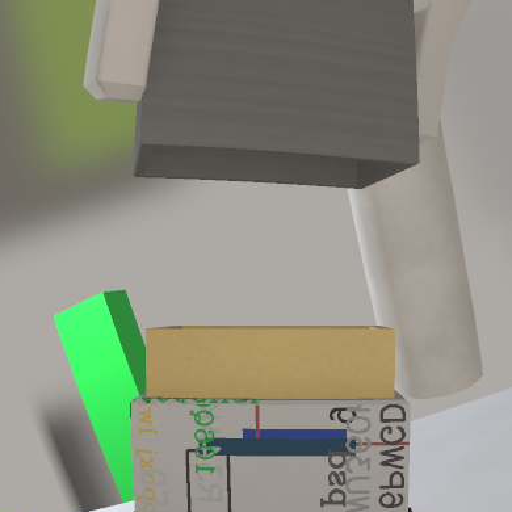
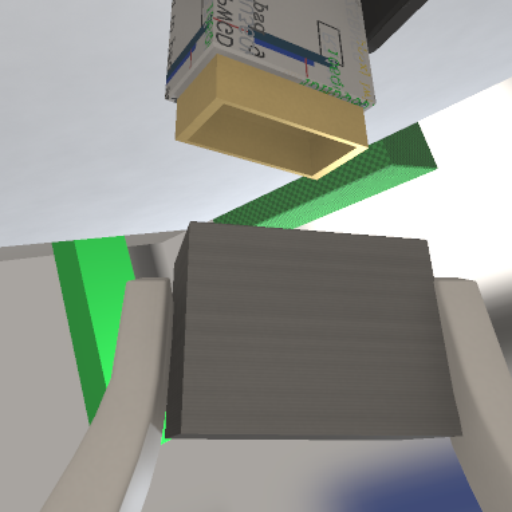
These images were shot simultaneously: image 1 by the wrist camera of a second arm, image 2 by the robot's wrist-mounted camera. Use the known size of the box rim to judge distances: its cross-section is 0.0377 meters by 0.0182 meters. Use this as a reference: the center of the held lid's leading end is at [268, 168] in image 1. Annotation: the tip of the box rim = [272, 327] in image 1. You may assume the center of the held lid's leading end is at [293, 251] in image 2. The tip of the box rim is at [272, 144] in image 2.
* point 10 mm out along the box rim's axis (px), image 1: [272, 266]
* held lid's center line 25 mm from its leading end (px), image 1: [271, 26]
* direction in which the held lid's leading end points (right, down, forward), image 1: [0.00, 1.00, 0.01]
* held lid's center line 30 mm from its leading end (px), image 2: [303, 432]
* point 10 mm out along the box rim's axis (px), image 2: [274, 186]
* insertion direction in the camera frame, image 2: [0.00, -0.87, 0.49]
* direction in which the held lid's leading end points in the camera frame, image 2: [0.00, -0.87, 0.49]
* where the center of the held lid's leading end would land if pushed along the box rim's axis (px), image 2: [287, 135]
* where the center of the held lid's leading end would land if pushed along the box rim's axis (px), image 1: [267, 328]
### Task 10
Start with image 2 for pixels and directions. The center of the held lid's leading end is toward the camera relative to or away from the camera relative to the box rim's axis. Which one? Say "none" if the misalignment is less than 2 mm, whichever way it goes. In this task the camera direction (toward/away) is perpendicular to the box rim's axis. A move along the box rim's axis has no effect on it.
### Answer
toward
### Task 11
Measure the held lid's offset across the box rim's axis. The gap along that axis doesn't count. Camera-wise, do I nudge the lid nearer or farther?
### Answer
farther
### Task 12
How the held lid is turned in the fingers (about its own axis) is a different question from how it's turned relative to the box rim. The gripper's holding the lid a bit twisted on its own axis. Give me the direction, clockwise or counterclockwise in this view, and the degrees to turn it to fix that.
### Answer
Counterclockwise, 12°
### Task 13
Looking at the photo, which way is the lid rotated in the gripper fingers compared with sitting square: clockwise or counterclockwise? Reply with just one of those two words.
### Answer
clockwise
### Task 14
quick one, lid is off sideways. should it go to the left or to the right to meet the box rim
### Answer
to the left
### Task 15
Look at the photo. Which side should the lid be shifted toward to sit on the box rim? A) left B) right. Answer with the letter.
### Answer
A
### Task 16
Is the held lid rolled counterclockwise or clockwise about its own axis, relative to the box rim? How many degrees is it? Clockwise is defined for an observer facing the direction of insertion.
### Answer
counterclockwise, 19 degrees
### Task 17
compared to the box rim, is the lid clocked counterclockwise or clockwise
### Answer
counterclockwise
